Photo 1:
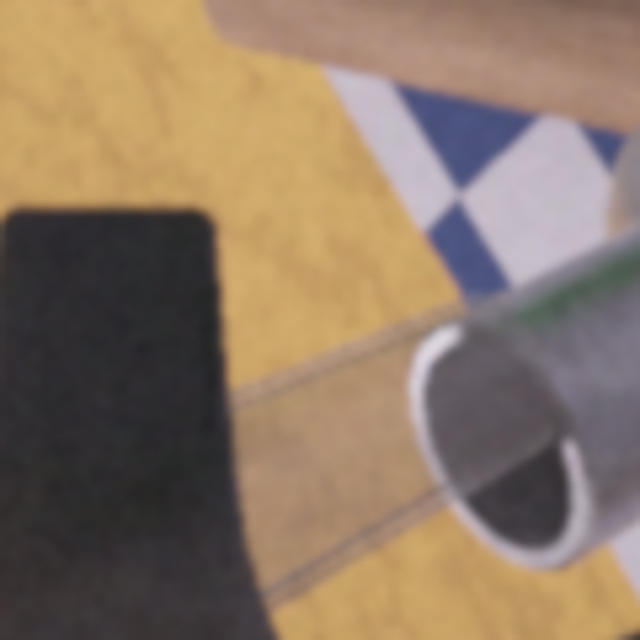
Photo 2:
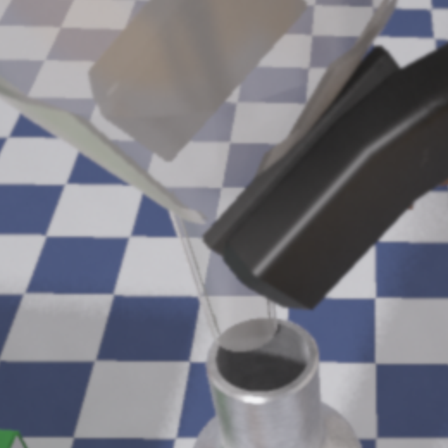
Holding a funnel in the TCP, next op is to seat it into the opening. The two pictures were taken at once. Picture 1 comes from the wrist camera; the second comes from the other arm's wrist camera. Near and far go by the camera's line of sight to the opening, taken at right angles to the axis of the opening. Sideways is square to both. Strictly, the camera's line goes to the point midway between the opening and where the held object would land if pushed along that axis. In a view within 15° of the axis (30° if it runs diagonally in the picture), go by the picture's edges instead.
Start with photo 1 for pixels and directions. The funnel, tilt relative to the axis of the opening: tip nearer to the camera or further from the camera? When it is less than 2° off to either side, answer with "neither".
nearer
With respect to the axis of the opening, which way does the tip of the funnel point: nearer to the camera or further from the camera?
nearer
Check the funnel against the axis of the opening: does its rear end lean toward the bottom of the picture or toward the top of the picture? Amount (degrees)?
1° up
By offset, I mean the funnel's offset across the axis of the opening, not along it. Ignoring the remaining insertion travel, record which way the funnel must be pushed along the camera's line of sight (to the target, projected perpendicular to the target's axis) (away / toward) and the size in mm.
Away, 5 mm
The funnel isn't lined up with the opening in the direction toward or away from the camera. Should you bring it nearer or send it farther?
Farther
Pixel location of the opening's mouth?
[494, 447]
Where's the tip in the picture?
[503, 371]
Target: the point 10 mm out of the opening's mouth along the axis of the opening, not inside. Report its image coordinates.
[372, 515]
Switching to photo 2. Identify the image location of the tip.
[243, 325]
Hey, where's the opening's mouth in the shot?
[262, 356]
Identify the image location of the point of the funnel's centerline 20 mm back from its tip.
[221, 219]
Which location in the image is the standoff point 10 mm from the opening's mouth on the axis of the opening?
[255, 305]
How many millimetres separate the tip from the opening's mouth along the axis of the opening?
0 mm
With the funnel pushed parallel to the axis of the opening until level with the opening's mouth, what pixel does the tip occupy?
[244, 327]
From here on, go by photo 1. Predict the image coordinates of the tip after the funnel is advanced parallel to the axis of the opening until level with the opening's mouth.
[508, 369]
